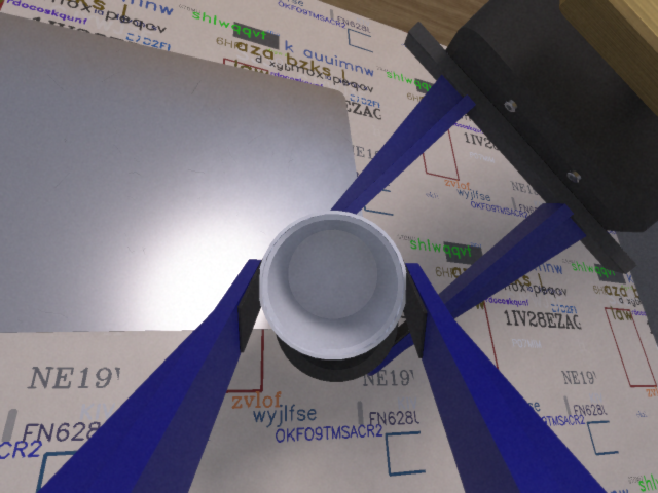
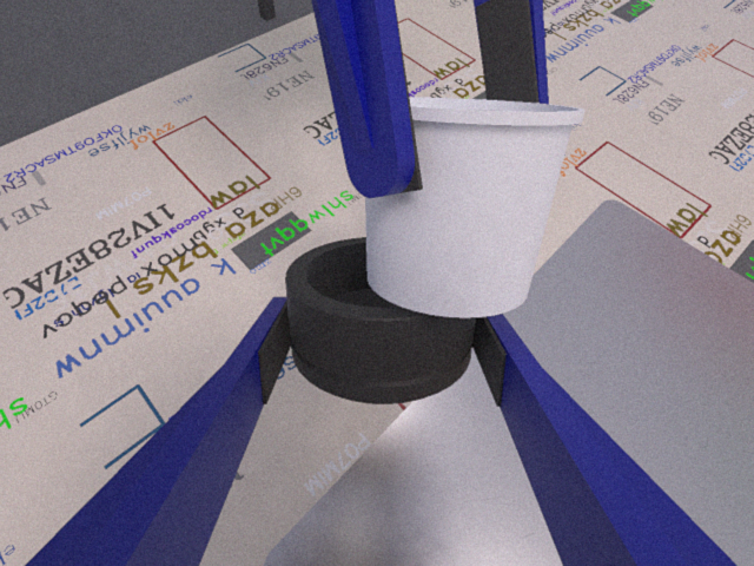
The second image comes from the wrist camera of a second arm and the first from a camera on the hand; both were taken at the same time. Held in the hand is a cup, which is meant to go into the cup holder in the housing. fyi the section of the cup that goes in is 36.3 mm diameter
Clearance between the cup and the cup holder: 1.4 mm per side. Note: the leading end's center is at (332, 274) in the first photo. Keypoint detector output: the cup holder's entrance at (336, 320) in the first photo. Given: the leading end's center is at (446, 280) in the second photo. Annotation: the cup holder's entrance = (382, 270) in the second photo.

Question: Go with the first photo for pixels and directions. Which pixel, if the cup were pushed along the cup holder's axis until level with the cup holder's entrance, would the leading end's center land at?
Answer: (332, 273)
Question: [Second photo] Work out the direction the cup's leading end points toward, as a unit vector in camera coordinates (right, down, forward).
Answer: [-0.04, 0.91, 0.41]
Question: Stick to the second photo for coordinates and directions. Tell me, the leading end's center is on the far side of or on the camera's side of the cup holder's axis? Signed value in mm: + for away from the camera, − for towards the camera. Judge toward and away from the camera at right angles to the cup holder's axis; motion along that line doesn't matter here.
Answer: -10
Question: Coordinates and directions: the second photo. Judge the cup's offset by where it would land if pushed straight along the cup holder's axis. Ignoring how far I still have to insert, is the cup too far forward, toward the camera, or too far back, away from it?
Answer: It's too far forward.
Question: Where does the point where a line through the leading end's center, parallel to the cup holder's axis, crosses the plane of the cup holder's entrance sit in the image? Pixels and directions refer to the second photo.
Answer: (445, 291)
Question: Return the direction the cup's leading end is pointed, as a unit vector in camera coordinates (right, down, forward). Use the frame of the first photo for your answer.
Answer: [0.03, -0.01, 1.00]
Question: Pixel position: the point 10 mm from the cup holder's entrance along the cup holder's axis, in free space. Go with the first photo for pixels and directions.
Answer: (338, 325)
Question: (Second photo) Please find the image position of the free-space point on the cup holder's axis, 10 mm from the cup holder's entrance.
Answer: (382, 233)
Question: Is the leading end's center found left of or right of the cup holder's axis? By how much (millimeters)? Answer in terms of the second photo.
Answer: Right, 16 mm
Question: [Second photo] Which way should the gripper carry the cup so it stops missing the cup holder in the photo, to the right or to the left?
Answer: It should carry it to the left.
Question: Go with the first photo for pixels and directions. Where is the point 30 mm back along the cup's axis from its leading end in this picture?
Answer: (332, 282)
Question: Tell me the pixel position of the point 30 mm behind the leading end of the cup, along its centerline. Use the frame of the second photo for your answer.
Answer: (461, 145)
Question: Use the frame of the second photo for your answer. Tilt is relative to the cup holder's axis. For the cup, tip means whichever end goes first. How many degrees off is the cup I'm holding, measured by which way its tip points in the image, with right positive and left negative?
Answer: -2°
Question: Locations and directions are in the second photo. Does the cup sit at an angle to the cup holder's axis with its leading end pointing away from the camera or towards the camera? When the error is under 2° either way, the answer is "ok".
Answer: Towards
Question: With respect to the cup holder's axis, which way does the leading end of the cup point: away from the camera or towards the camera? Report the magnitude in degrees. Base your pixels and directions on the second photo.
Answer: Towards, 2°
